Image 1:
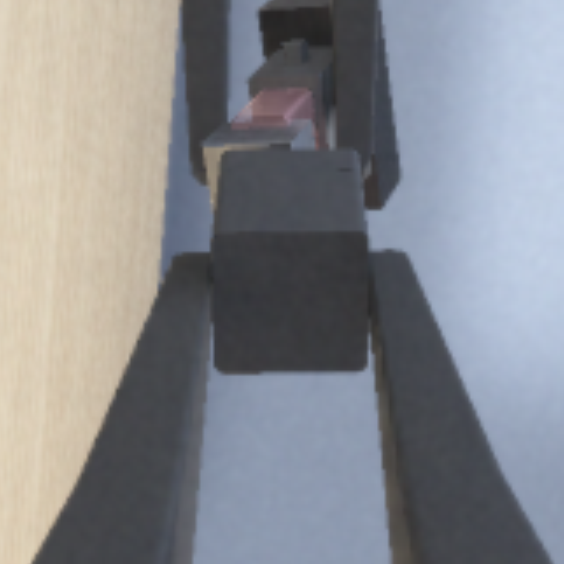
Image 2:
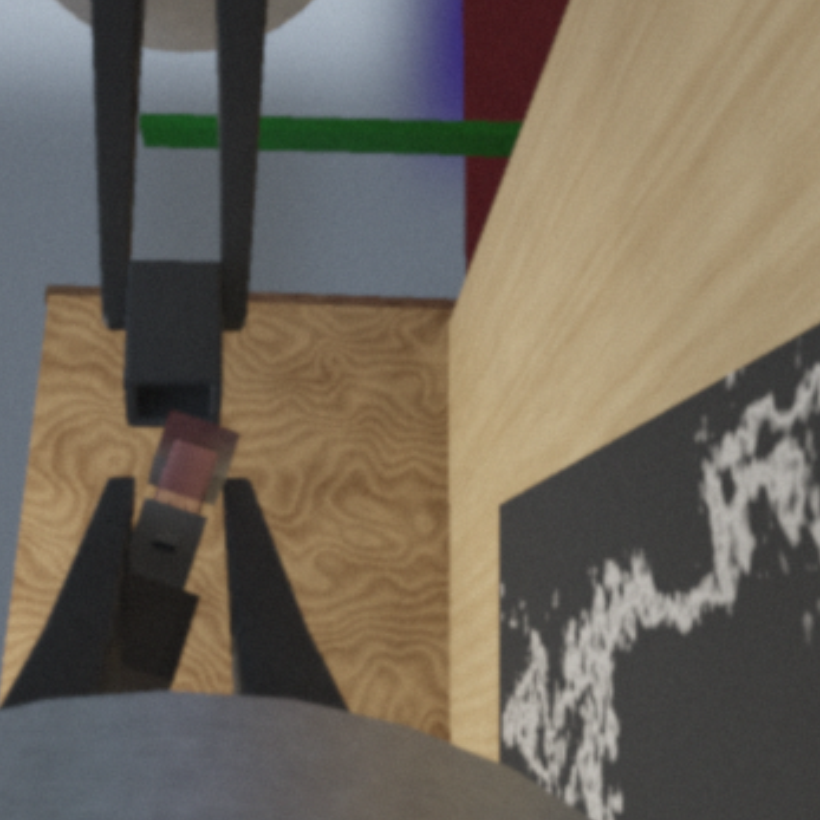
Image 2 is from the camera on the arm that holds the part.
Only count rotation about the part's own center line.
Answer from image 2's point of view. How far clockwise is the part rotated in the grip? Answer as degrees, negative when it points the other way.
7
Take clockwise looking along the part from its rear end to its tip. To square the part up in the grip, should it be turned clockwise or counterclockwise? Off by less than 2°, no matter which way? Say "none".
Counterclockwise
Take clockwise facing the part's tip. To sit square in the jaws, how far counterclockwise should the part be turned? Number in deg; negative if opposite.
-7
